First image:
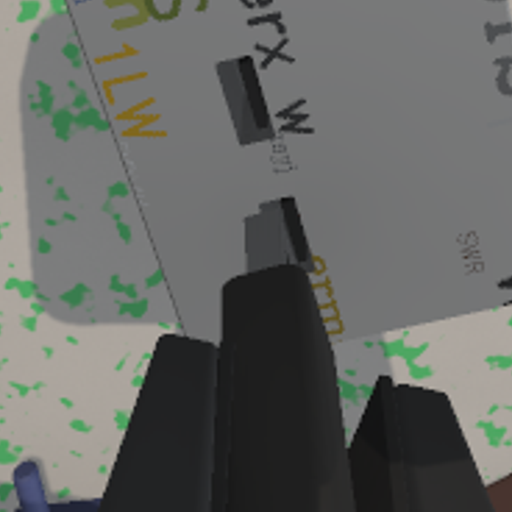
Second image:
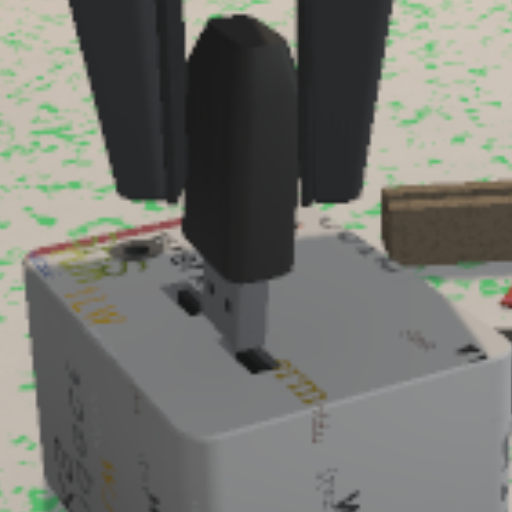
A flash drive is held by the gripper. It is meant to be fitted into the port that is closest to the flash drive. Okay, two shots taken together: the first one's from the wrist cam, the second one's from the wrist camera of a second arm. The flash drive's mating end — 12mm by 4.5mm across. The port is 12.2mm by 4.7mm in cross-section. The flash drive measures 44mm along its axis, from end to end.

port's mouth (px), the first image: x=287, y=237
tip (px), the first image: x=272, y=247
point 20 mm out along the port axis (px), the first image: x=287, y=357
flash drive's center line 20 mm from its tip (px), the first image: x=283, y=381
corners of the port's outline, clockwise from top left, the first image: x=258, y=203, x=293, y=195, x=316, y=271, x=281, y=278
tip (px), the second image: x=232, y=329
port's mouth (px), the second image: x=248, y=353
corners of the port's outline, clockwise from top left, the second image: x=215, y=340, x=244, y=332, x=283, y=366, x=252, y=375
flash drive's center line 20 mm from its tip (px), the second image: x=238, y=200
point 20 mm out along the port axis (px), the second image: x=243, y=221
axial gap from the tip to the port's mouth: 3 mm
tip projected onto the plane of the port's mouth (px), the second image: x=233, y=350
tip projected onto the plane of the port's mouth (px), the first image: x=273, y=229
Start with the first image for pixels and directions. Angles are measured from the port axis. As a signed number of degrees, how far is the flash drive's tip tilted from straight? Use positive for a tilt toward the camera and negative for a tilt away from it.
+4°
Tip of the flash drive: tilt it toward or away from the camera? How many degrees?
Away, 4°
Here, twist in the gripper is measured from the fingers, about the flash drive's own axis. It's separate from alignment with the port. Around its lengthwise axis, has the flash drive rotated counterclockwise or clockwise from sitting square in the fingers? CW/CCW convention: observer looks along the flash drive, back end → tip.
counterclockwise
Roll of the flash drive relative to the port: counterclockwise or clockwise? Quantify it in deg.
0°
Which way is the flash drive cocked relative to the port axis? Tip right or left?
left
